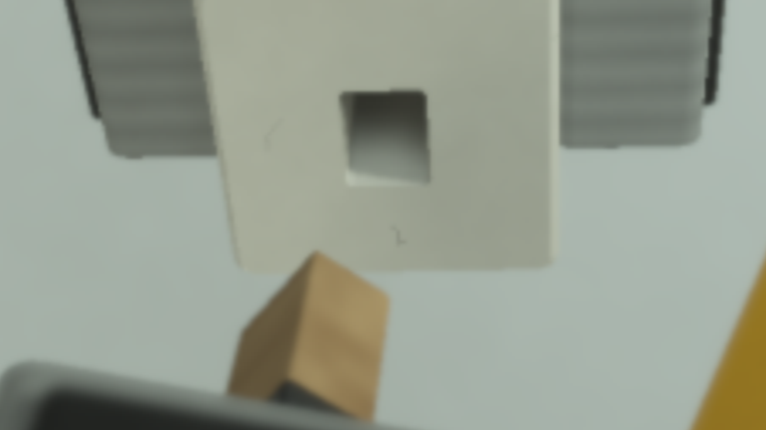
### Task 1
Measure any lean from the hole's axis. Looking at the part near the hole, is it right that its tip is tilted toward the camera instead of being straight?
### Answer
No
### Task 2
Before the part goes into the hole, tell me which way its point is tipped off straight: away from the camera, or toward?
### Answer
Away
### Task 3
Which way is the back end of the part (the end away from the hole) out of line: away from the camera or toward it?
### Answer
Toward it
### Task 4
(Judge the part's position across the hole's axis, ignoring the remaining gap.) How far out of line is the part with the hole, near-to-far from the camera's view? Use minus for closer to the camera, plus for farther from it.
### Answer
-1 mm
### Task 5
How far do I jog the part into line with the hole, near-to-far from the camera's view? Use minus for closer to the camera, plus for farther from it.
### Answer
+1 mm
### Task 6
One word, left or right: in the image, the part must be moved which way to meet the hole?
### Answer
right
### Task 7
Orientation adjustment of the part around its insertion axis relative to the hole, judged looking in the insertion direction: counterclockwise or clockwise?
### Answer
counterclockwise
